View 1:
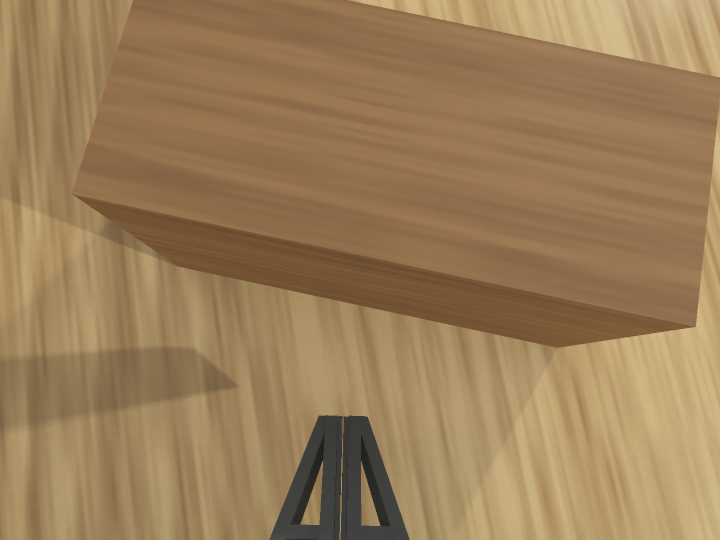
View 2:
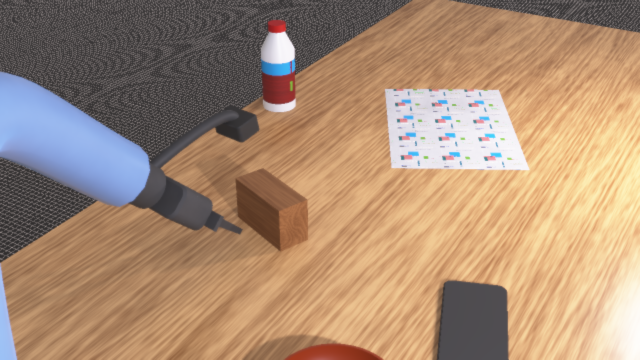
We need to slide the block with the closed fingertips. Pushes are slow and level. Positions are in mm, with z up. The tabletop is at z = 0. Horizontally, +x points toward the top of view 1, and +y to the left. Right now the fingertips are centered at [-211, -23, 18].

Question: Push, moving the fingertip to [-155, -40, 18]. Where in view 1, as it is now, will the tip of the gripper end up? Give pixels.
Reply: [413, 193]

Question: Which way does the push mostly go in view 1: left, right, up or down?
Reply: up

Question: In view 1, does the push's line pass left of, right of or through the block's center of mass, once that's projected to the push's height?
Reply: Right of it

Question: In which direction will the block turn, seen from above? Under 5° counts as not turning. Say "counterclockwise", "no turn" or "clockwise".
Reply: counterclockwise
